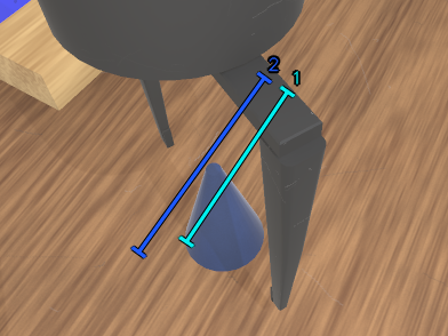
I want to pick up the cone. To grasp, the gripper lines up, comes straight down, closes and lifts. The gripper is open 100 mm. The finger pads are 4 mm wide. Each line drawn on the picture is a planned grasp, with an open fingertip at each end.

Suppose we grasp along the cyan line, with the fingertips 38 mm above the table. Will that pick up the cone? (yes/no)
yes
